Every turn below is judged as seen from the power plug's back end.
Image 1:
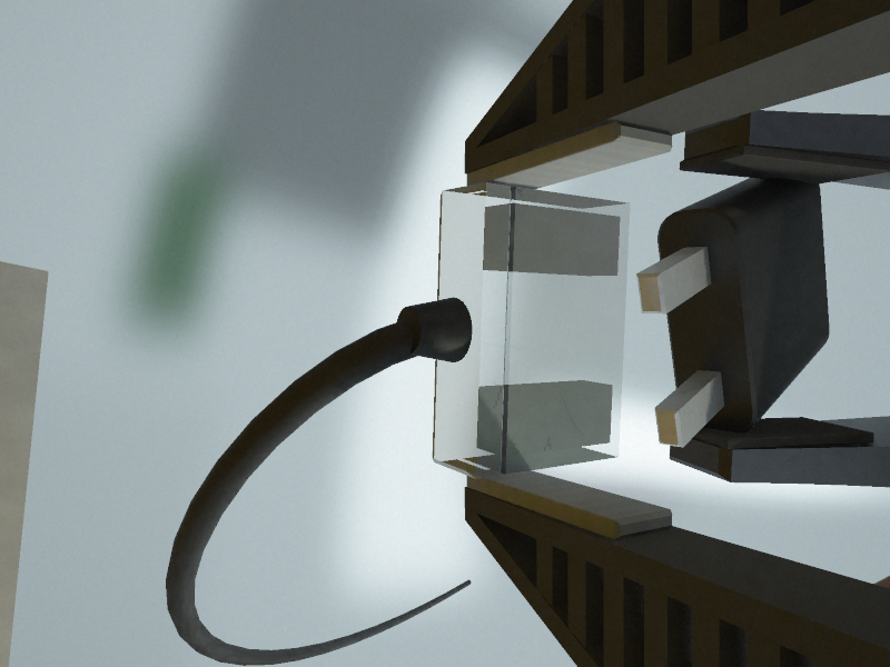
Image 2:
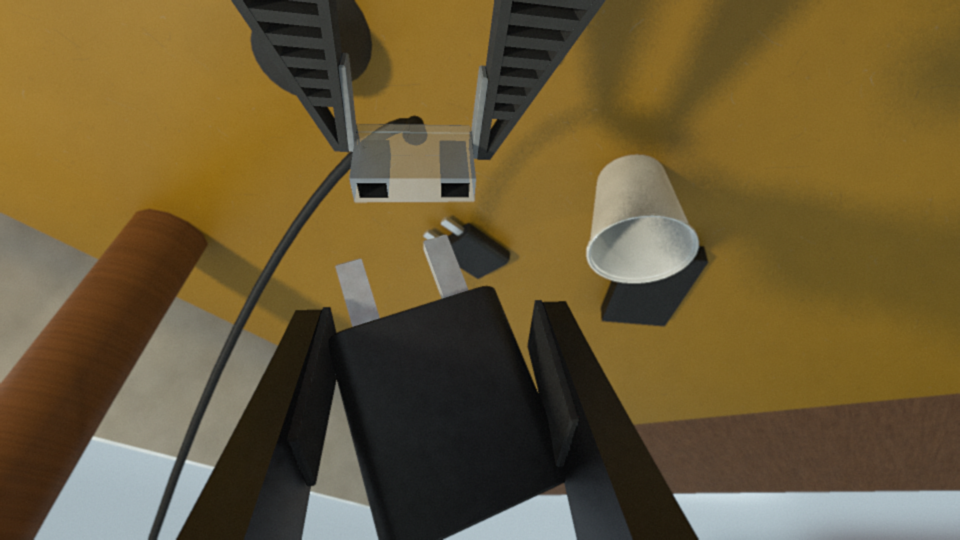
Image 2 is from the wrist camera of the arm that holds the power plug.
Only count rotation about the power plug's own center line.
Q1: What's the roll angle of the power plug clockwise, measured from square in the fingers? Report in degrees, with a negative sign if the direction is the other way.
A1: 2.0
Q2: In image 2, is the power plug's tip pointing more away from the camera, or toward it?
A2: away
